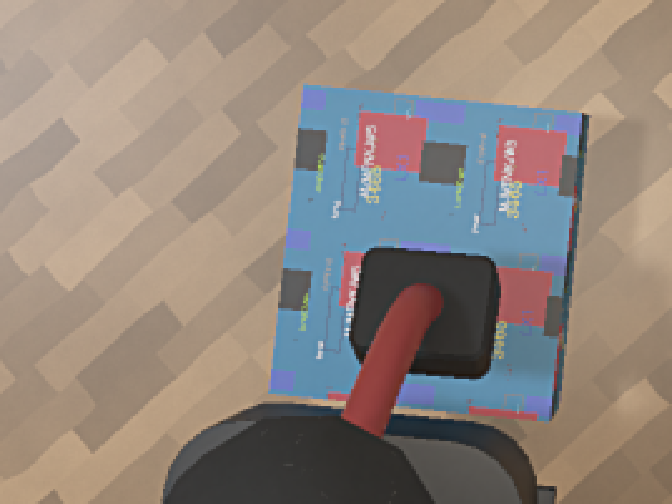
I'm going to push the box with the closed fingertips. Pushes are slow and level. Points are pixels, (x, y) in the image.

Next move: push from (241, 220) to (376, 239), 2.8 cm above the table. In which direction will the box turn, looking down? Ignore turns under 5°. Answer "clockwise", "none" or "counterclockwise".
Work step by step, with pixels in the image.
In the image, it goes mostly right.
The center of mass is at (434, 250).
The push's line passes through the center of mass.
Pushing right, through the center of mass, slides it with almost no turn.
Answer: none
